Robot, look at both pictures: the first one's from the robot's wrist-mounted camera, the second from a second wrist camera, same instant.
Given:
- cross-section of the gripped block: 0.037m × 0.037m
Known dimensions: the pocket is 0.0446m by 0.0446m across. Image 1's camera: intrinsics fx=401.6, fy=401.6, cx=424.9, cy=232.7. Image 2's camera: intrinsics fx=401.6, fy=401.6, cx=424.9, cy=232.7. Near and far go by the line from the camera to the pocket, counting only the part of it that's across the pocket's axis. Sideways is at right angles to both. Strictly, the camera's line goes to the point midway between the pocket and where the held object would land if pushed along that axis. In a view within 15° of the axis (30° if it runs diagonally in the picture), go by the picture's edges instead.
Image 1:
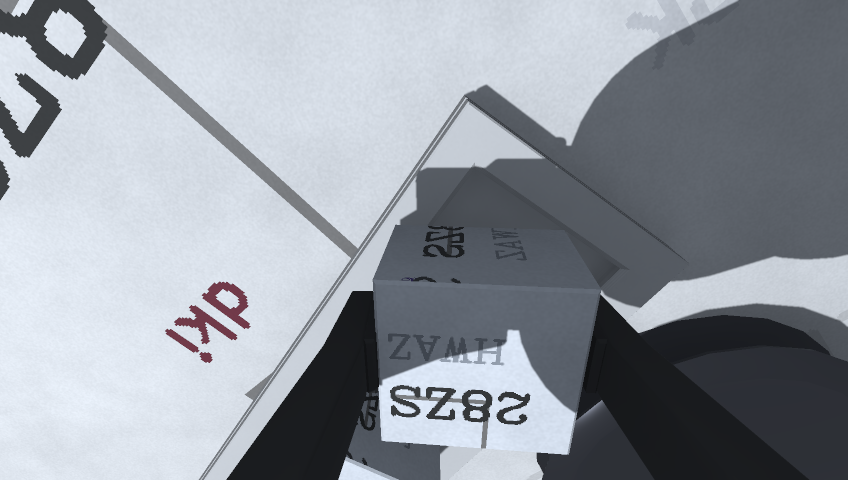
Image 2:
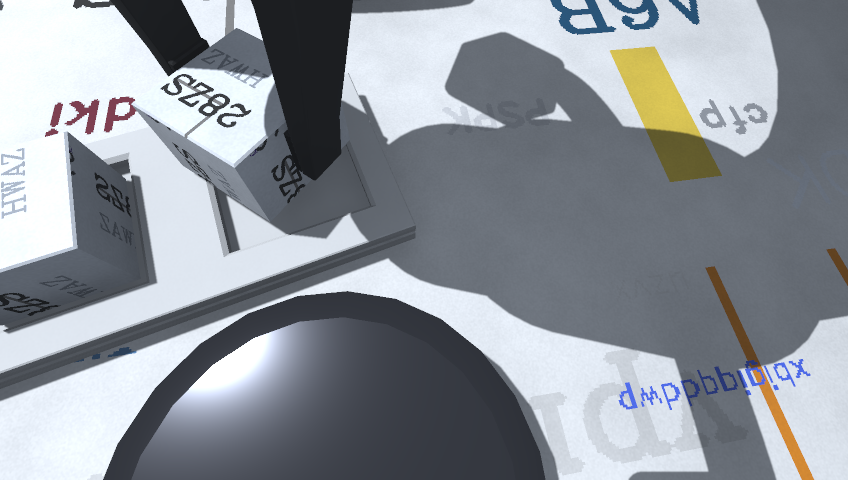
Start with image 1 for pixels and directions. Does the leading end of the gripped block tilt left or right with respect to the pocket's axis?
right
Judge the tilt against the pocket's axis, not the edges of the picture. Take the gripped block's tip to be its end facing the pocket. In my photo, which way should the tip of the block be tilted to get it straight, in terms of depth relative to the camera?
Toward the camera
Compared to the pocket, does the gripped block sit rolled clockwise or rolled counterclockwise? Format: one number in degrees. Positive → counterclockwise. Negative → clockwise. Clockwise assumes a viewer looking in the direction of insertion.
+34
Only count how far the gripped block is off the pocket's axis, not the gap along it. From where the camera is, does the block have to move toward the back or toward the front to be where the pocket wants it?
back
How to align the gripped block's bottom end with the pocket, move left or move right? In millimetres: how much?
4.7 mm right
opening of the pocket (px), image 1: (492, 291)
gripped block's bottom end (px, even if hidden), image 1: (474, 298)
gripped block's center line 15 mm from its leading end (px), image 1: (476, 337)
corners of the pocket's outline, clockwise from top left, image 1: (476, 170), (622, 271), (505, 383), (369, 310)
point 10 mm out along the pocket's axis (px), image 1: (499, 316)
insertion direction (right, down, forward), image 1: [0.01, -0.43, 0.90]
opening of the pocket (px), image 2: (282, 168)
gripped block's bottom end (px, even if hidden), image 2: (268, 153)
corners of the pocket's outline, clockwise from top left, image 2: (199, 135), (328, 99), (370, 203), (227, 251)
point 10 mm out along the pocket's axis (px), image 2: (273, 150)
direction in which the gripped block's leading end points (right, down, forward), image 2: [-0.01, 0.48, 0.88]
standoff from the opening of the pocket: 3.8 mm
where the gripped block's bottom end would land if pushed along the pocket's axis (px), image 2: (272, 160)
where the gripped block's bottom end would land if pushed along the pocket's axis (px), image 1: (472, 289)
